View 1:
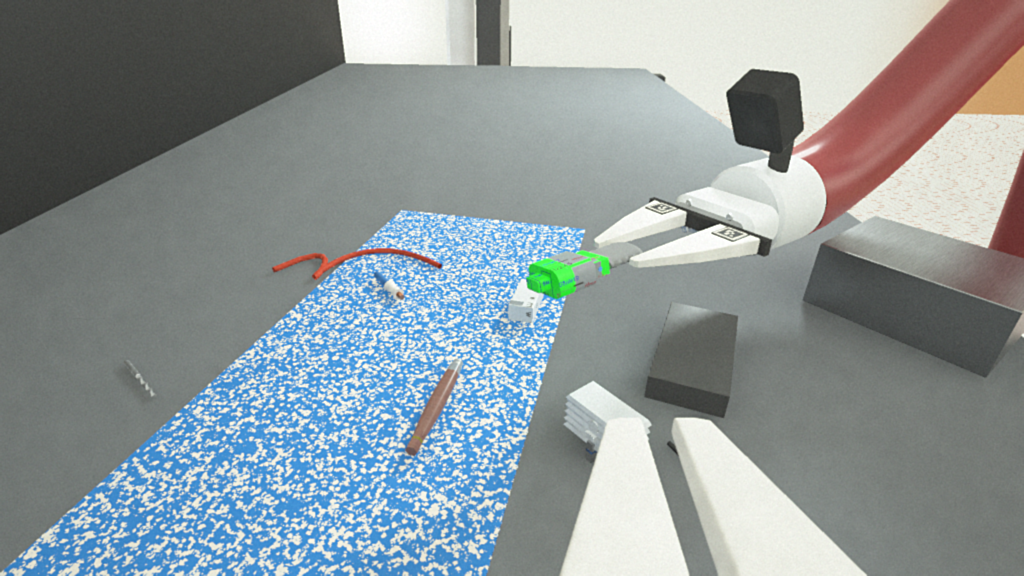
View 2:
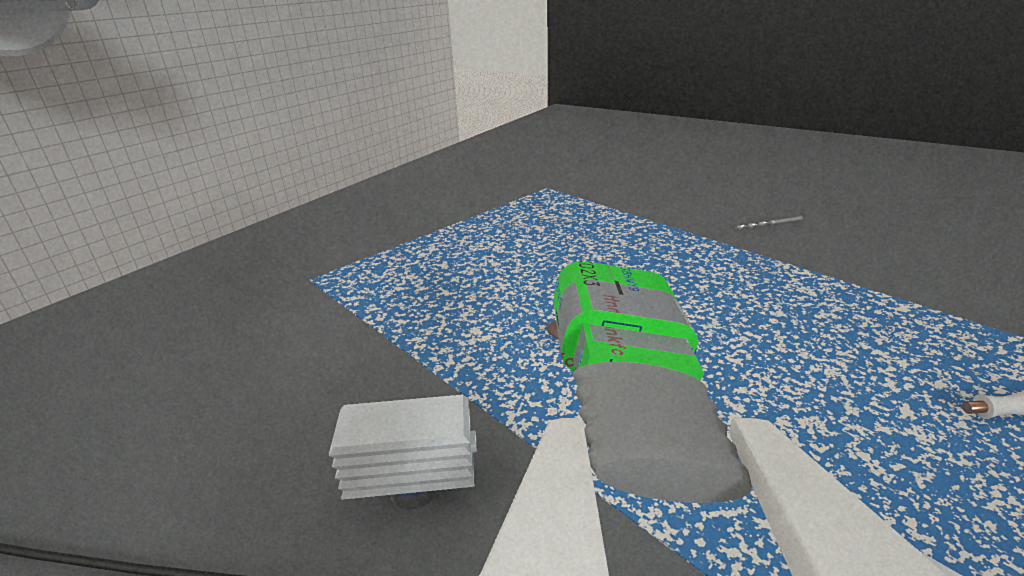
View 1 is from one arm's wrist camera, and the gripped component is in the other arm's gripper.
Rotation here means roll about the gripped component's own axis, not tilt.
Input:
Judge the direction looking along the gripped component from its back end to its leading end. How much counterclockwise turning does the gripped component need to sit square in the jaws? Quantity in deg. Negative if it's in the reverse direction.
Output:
10

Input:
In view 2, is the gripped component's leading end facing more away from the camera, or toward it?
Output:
Away

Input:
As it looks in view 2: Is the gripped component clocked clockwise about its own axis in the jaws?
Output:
Yes

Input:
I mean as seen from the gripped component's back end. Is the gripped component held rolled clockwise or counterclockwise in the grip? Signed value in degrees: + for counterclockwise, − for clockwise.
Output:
-10

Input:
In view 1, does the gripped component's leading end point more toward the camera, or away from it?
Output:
Toward
